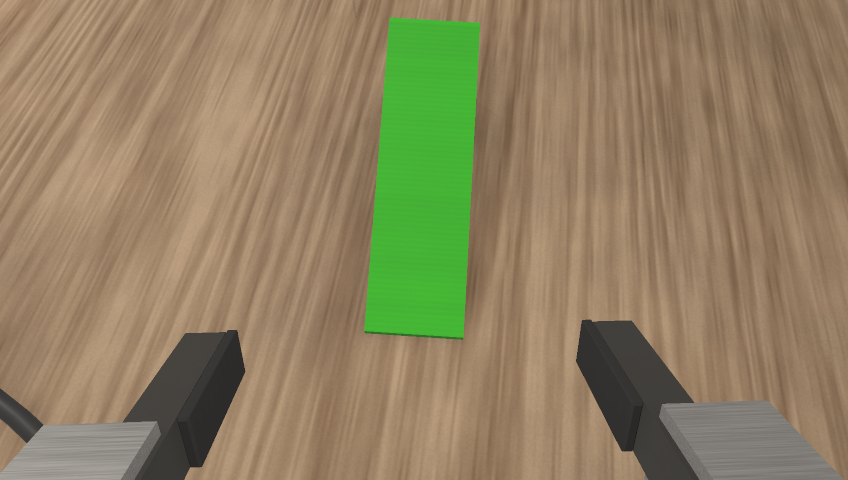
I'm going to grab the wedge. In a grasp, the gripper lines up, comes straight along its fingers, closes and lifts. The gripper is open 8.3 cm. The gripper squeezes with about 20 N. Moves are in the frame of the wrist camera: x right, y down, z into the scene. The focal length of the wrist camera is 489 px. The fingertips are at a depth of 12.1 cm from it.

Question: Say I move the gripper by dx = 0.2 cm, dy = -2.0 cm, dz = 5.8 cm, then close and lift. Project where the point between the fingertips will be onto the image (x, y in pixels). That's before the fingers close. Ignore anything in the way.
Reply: (420, 255)

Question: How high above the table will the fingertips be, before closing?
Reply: 1.0 cm

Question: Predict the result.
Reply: It's held firmly, and lifts cleanly.

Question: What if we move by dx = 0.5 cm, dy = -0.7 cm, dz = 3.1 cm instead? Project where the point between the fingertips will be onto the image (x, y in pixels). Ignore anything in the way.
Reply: (430, 301)

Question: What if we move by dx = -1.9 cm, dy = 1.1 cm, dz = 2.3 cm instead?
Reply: (347, 366)

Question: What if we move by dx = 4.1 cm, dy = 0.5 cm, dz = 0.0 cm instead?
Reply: (577, 367)

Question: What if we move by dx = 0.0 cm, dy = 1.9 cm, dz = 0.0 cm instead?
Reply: (411, 422)
